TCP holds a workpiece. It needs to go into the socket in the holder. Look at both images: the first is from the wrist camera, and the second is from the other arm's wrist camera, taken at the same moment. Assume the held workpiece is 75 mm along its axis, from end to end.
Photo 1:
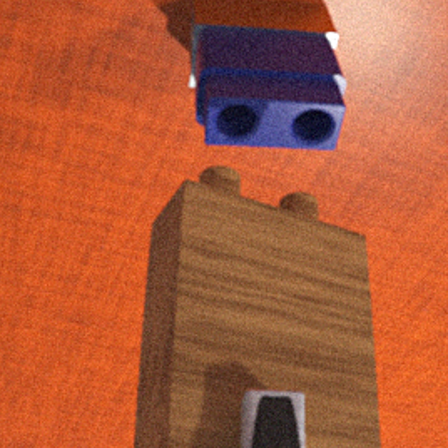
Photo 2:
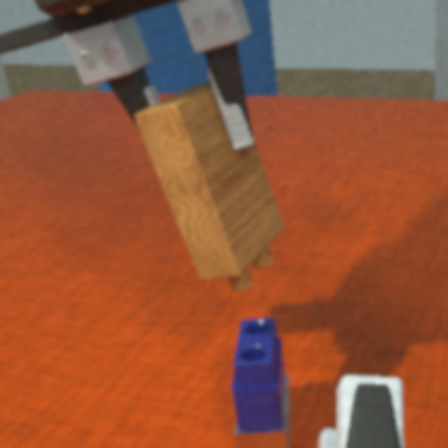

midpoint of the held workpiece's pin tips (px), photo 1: (260, 189)

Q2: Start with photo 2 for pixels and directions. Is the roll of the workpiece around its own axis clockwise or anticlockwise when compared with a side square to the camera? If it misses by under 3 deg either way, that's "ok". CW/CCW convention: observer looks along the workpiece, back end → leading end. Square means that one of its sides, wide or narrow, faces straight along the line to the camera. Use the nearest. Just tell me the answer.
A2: clockwise

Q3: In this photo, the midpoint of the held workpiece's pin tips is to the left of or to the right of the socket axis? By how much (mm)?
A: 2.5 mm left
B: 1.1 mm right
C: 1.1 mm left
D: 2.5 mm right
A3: D

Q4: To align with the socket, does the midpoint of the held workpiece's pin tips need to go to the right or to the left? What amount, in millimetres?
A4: left, 2.5 mm
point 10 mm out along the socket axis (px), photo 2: (252, 319)
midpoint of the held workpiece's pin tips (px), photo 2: (253, 275)
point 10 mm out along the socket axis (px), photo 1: (279, 149)
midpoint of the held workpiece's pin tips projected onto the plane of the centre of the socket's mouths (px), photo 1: (250, 118)

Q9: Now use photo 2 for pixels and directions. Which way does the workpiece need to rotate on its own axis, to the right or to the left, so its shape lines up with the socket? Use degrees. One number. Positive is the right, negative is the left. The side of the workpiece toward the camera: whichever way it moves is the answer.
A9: 21

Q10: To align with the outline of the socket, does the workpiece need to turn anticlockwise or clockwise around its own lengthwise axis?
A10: anticlockwise
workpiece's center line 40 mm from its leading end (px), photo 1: (259, 360)

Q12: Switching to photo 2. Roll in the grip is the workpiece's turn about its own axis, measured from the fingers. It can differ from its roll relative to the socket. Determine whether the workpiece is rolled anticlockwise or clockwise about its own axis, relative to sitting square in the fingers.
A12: clockwise
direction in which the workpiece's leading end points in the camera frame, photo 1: [0.00, -0.89, 0.46]
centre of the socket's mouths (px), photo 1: (274, 125)
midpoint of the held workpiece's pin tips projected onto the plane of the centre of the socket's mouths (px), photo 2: (260, 331)
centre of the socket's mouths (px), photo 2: (255, 339)

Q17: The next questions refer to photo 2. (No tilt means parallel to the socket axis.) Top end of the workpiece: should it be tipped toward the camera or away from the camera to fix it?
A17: toward

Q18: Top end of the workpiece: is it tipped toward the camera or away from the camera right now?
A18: away

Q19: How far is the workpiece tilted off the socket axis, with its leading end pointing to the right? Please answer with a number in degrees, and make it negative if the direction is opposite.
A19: 12

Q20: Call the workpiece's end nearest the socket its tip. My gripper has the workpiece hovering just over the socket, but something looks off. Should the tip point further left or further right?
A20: Further left.

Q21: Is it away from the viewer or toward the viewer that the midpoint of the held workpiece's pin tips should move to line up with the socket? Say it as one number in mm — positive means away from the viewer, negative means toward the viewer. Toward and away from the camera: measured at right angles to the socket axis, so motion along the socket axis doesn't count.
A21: -6.1

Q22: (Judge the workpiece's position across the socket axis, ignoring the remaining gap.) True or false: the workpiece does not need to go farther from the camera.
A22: True
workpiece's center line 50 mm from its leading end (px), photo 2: (210, 159)

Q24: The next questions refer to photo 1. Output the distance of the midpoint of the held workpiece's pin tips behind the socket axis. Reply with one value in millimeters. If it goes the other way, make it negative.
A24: -3.3

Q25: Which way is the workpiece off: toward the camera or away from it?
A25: Toward the camera, 3.3 mm.

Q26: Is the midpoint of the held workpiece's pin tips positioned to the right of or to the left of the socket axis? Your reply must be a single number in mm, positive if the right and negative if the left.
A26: -5.7
